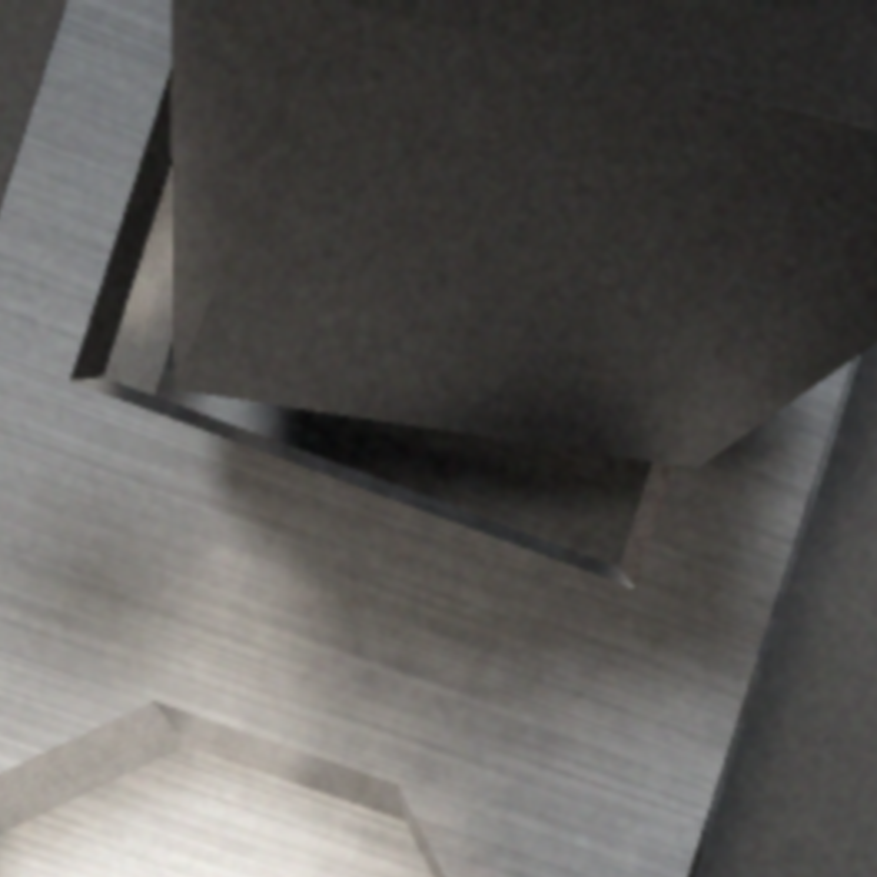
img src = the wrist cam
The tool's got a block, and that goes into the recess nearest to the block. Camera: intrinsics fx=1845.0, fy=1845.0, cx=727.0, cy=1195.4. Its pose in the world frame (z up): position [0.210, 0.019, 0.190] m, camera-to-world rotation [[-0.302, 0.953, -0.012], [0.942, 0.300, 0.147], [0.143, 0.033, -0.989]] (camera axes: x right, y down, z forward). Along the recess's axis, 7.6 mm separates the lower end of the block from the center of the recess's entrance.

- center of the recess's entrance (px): x=447, y=211
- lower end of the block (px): x=451, y=152
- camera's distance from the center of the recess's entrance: 18.8 cm
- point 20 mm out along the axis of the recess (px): x=445, y=86
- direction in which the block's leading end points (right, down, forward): [-0.40, -0.09, 0.91]
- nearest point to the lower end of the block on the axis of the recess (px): x=446, y=167
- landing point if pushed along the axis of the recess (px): x=451, y=196
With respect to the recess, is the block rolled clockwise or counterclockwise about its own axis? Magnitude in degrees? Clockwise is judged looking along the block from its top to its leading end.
counterclockwise, 18°
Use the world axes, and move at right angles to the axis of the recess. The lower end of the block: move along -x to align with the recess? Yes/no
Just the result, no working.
no
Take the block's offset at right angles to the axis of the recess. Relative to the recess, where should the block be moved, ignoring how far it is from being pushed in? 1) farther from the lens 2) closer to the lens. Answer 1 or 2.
2
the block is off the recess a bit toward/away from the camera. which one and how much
away, 1.3 mm
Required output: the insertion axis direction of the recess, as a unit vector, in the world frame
[0.00, 0.00, -1.00]
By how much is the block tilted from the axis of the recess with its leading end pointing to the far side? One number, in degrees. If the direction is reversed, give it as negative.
+4
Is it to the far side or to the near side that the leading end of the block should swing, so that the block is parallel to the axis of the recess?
near side
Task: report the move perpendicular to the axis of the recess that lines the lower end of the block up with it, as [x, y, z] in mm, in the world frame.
[1.4, 0.0, 0.0]
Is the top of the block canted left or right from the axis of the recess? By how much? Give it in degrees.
right, 15°
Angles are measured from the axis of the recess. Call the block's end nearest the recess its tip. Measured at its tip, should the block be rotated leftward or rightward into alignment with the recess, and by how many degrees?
Rightward, 15°
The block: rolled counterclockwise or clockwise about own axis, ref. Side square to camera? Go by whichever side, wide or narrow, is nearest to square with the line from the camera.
counterclockwise
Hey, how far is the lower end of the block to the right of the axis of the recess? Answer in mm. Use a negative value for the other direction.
+0.4
